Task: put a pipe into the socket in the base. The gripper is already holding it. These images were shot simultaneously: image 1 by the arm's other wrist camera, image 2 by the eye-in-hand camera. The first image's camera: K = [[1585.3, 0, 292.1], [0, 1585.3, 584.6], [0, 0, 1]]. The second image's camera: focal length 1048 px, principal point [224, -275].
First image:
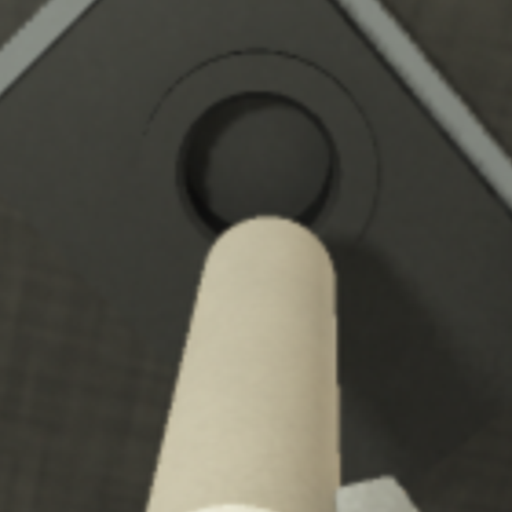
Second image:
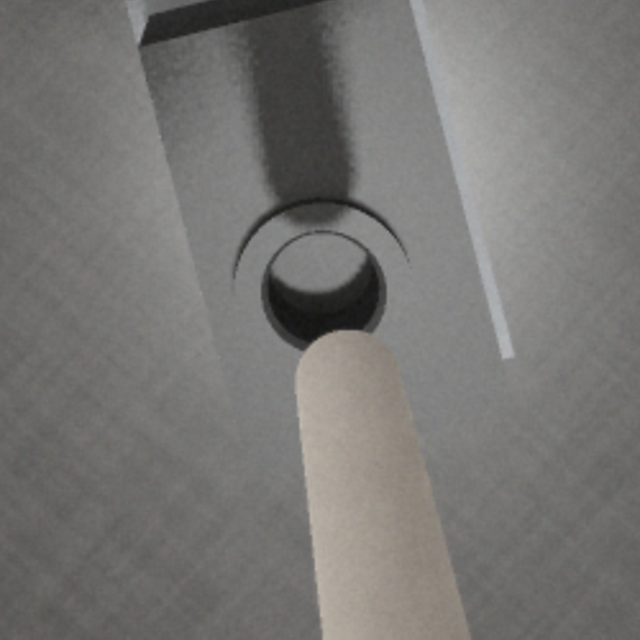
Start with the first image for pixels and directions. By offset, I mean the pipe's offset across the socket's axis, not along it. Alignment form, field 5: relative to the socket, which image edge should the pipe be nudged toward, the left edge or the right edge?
Left edge

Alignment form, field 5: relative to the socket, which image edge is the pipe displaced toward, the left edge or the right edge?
Right edge

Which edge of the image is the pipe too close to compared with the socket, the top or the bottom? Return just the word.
bottom

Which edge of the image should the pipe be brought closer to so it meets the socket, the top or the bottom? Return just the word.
top

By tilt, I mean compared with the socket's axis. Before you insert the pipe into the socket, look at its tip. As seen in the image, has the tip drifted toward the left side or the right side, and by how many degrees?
The right side, 2 degrees

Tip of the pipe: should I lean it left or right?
Left.

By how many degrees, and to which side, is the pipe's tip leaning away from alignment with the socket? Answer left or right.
2 degrees, right
